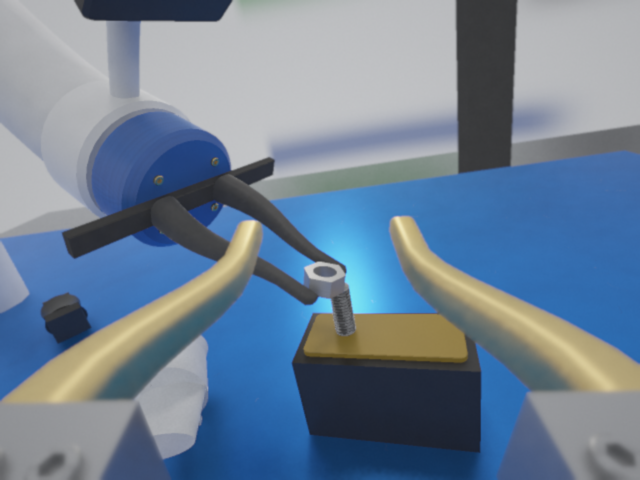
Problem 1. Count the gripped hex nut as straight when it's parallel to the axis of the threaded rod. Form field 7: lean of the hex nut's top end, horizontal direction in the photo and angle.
Right, 14°
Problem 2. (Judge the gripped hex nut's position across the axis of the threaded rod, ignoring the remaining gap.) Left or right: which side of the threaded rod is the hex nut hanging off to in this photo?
left
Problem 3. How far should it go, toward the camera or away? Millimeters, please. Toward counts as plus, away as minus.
-3.0 mm
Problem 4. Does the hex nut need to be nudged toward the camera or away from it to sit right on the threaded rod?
Away from it
